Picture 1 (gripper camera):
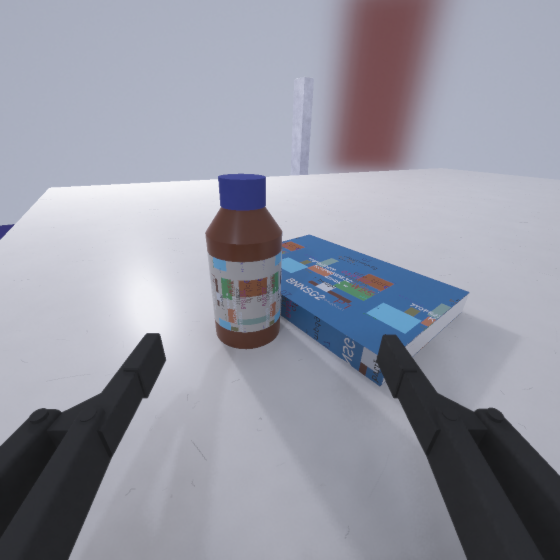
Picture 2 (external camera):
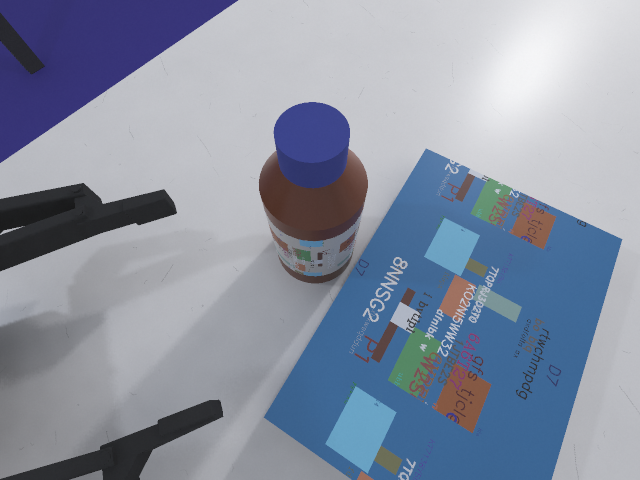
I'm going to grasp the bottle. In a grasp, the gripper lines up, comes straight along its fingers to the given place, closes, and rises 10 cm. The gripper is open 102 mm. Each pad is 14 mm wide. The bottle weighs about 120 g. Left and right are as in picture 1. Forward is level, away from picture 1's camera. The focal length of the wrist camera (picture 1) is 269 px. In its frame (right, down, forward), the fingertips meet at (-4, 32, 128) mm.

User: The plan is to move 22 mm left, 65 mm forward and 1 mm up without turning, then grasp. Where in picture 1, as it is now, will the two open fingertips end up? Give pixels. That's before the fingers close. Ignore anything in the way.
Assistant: (167, 280) and (316, 282)

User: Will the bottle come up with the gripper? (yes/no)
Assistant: yes

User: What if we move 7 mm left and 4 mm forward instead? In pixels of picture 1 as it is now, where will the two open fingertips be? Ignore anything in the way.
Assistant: (151, 341) and (361, 342)

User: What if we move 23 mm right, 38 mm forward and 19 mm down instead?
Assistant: (229, 330) and (390, 331)
